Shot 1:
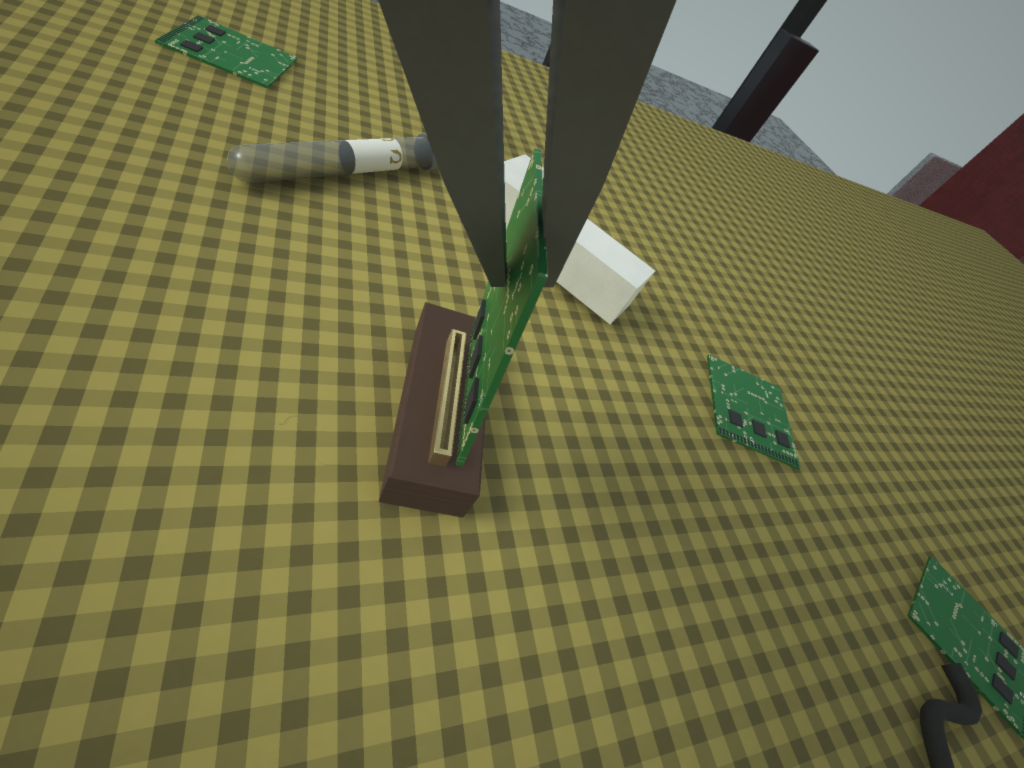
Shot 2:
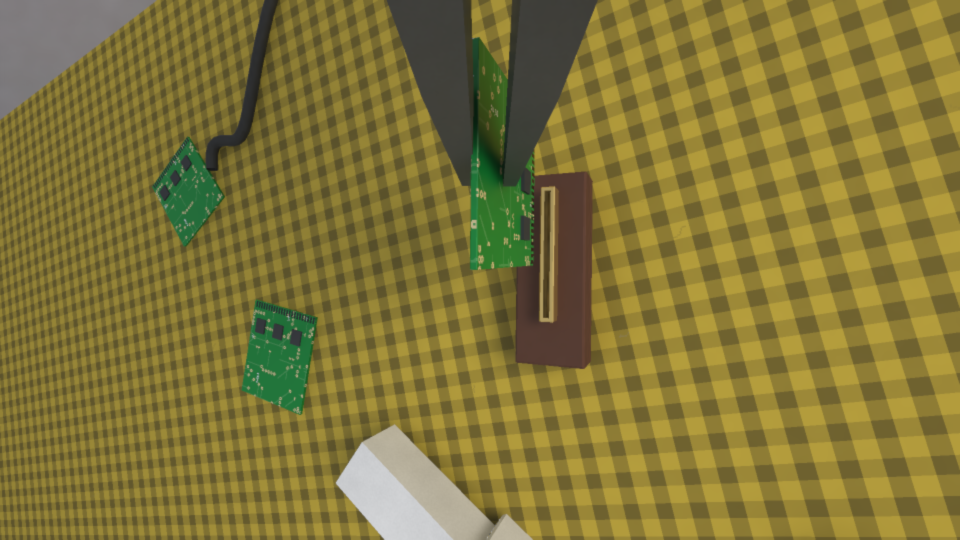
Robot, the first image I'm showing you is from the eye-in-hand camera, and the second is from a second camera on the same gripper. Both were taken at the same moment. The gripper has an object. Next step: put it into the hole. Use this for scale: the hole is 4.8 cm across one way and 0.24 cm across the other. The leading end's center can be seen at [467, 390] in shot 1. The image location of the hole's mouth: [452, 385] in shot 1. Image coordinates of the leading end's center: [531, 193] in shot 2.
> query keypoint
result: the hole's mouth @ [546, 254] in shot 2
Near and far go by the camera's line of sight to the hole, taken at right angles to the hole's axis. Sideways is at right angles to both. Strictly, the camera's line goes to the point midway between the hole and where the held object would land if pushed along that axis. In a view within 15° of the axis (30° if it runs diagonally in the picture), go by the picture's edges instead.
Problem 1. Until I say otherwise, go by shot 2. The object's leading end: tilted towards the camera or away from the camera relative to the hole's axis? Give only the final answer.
away
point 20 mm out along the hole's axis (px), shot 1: [471, 345]
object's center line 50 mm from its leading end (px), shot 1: [530, 225]
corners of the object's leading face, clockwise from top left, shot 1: [471, 331], [476, 333], [462, 464], [456, 463]
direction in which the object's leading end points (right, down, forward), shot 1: [-0.31, 0.64, 0.70]
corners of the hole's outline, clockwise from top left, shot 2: [544, 190], [550, 190], [549, 318], [542, 317]
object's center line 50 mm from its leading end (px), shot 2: [482, 160]
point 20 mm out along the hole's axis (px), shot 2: [532, 250]
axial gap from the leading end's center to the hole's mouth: 22.1 mm
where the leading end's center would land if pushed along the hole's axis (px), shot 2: [548, 204]
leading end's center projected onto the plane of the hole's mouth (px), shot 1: [444, 433]
